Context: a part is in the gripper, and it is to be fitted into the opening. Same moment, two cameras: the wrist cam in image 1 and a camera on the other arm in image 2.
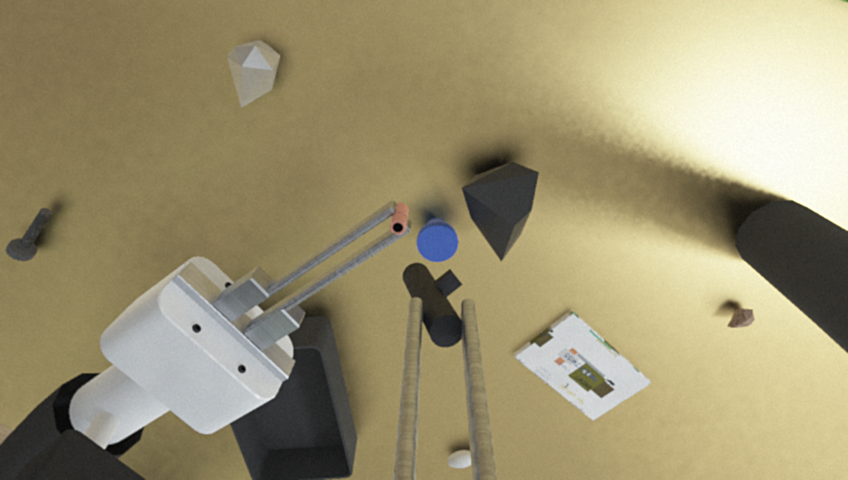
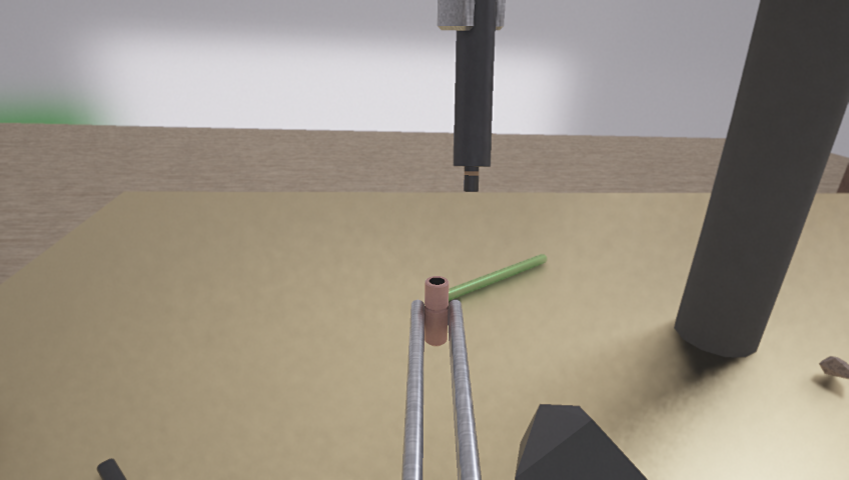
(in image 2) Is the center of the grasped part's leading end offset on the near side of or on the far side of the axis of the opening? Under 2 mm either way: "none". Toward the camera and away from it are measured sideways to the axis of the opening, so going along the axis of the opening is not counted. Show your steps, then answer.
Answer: Image 2: tip at (470, 191), opening at (436, 281)
Image 1: tip at (412, 269), opening at (397, 227)
Let g be the gap along the axis, d the offset away from image 2's camera, and s the offset to the right in image 2
s ≈ 9.9 mm
In image 2 it looks 27.9 mm out along the axis: 0.88 g + 0.47 d - 0.02 s = 27.9
In image 1 it looks 17.0 mm out along the axis: 0.42 g - 0.62 d + 0.67 s = 17.0
Solving: g = 30.0 mm, d = 3.6 mm
=> far side

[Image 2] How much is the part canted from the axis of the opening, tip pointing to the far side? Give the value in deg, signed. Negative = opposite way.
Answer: -16

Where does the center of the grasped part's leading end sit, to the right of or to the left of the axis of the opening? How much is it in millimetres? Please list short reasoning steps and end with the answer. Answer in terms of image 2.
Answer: Tip at (470, 191), opening at (436, 281)
Gap along the axis ≈ 30.0 mm
Pushed straight in, it lands at (467, 277)
Its miss has a component of 29.9 px right
Scale that way ≈ 3.01 px/mm
Offset = 29.9 / 3.01 = 9.9 mm
=> right, 9.9 mm
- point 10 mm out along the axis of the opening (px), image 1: (396, 236)
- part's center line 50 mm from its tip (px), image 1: (439, 318)
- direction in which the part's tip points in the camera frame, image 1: [-0.21, -0.28, 0.94]
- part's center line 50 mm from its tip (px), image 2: (475, 23)
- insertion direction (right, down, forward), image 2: [-0.01, 0.92, 0.40]
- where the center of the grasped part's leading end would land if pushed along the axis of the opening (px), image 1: (415, 239)

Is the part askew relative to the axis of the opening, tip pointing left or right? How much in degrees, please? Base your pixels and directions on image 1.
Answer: left, 12°

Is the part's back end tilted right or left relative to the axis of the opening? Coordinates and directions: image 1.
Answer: right

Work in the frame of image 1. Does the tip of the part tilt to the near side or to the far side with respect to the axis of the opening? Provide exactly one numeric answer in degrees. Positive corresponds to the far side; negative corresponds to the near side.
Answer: +11

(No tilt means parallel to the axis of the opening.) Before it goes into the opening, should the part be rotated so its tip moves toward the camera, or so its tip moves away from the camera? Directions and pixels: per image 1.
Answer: It should be rotated so its tip moves toward the camera.
